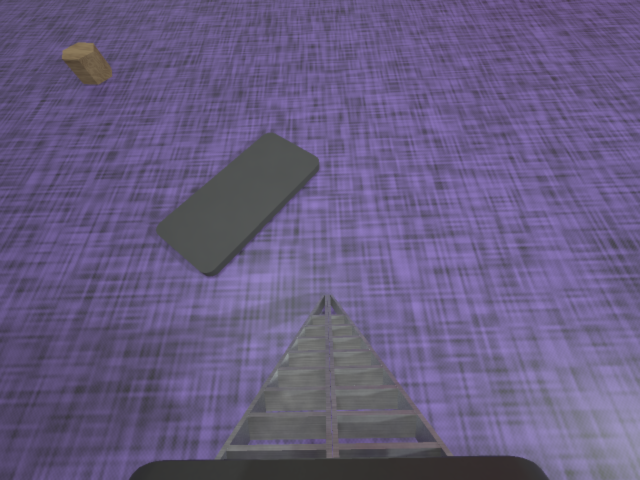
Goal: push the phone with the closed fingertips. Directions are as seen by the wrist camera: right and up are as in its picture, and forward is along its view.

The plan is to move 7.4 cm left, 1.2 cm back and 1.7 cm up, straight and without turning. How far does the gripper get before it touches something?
All the way
